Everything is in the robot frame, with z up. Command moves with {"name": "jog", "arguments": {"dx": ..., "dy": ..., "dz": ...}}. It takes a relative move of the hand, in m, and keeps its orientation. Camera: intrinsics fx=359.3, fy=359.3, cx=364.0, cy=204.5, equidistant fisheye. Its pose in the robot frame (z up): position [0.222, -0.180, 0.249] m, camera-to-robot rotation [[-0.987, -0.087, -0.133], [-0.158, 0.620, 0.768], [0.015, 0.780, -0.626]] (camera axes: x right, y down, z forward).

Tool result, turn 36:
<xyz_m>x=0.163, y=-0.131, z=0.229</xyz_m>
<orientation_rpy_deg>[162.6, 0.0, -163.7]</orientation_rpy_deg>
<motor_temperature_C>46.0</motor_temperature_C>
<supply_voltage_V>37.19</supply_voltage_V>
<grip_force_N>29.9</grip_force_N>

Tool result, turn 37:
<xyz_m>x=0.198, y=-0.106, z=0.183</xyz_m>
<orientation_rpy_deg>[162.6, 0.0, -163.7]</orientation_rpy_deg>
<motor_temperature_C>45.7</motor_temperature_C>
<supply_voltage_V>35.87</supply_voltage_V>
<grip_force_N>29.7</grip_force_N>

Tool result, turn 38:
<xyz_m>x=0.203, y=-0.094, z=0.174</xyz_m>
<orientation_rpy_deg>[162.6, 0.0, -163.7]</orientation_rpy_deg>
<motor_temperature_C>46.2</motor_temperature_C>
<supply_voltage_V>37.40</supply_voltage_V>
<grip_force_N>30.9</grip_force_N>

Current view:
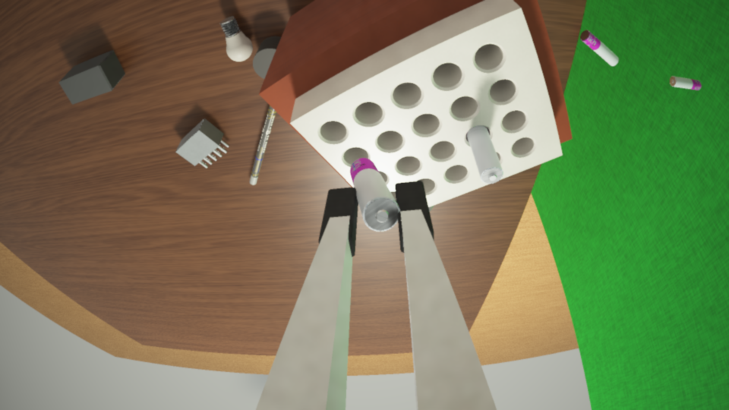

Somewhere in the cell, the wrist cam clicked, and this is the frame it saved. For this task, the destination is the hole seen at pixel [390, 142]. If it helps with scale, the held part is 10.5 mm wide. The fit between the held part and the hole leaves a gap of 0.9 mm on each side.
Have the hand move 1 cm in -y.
{"name": "jog", "arguments": {"dx": 0.000, "dy": -0.010, "dz": 0.000}}
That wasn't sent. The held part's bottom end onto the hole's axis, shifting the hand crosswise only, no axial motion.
{"name": "jog", "arguments": {"dx": -0.014, "dy": 0.008, "dz": 0.000}}
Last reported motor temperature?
46.2 C
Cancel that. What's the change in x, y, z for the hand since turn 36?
x=0.040, y=0.037, z=-0.055
